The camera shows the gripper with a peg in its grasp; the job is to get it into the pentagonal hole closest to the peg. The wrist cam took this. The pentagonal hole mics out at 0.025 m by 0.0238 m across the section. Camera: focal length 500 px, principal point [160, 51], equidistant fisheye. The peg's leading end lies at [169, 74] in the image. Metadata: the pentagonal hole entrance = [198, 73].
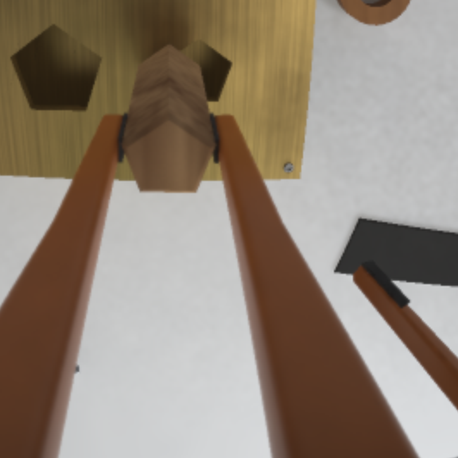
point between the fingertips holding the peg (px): [168, 123]
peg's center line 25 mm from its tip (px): [168, 96]
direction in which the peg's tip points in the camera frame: [0.02, -0.24, 0.97]
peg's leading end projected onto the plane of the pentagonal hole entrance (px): [169, 73]
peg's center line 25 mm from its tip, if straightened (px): [169, 96]
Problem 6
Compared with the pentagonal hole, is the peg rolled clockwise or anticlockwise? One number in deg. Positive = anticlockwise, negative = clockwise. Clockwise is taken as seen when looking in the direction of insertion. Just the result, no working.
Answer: 0
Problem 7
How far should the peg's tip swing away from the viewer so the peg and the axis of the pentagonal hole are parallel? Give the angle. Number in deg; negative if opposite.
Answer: 0
